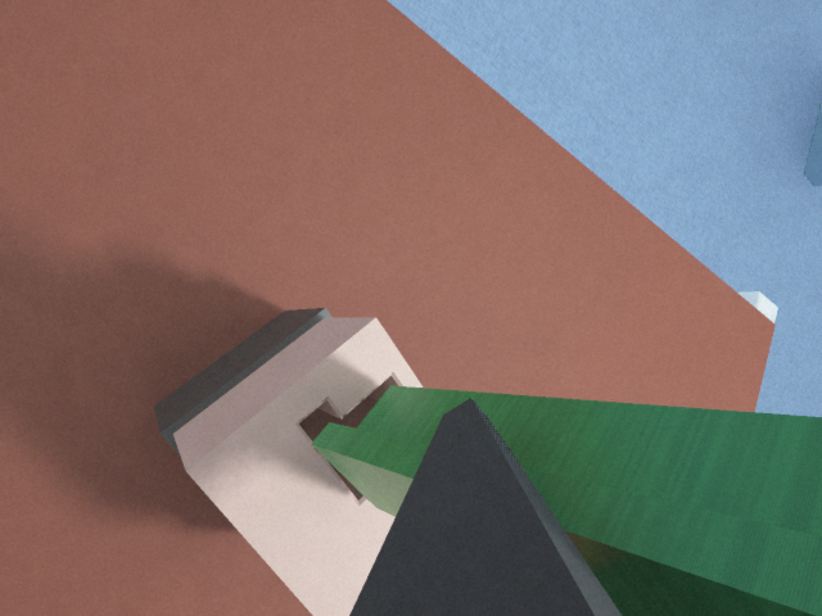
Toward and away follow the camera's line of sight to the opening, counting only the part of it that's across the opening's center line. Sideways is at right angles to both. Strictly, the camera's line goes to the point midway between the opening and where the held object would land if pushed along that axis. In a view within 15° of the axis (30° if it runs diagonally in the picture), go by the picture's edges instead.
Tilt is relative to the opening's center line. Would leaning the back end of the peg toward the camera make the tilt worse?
No

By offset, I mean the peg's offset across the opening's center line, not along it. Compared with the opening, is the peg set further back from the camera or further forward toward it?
Further forward

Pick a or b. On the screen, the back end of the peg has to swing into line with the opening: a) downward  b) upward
a

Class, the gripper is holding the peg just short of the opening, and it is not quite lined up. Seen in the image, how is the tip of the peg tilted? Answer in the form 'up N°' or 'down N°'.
down 6°

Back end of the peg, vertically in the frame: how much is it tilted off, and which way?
6°, up

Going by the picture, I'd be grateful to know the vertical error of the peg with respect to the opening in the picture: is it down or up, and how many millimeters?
Down, 1.7 mm

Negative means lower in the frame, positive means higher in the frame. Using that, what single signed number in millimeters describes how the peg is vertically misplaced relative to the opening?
-1.7 mm

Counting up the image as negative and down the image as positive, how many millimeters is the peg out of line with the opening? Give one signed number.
+1.7 mm

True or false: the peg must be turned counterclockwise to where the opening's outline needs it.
False

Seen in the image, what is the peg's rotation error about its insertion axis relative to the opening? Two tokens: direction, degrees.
anticlockwise 7
